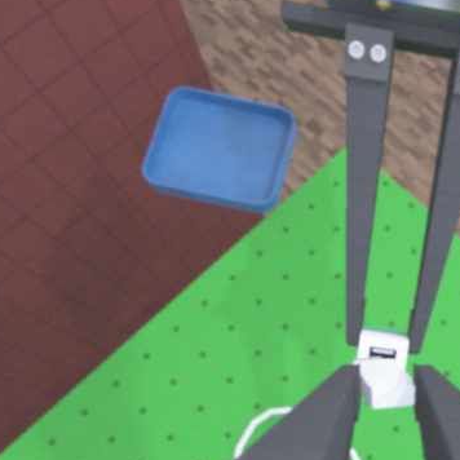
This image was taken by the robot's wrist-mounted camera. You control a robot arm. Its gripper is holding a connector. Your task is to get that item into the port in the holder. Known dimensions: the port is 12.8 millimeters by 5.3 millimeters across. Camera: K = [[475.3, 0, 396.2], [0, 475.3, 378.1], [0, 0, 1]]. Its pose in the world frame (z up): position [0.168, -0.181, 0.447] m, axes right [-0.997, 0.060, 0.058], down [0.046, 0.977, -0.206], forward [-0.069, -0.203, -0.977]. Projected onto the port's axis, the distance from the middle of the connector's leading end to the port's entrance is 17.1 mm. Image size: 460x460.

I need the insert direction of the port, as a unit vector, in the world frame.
[-0.06, -0.46, -0.89]
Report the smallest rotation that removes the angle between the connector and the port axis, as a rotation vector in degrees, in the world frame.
[3, 12, -6]
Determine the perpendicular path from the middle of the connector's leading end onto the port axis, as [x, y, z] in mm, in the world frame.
[-6.4, 0.3, 0.2]
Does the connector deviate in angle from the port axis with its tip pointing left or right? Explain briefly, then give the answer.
Tip at (367, 362)
30 mm back along its center line: (383, 383)
If it were straight, that would be at (364, 380)
The difference has a component of 19.0 px right
At about 2.69 px/mm, that's 19.0 / 2.69 = 7.1 mm
Its back end leans asin(7.1 / 30) = 14° that way, so its tip points left
Answer: left
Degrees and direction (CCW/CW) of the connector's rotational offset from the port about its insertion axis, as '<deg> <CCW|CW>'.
8 CCW
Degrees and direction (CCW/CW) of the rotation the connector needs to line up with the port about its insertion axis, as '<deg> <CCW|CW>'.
8 CW
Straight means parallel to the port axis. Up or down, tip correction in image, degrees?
Down 2°
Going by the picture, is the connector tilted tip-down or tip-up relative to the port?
tip-up
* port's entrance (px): (382, 353)
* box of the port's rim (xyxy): [368, 346, 397, 360]
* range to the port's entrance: 22.2 cm
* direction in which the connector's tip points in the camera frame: [-0.26, -0.30, 0.92]
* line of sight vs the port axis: 12°
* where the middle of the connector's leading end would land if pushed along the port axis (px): (368, 353)
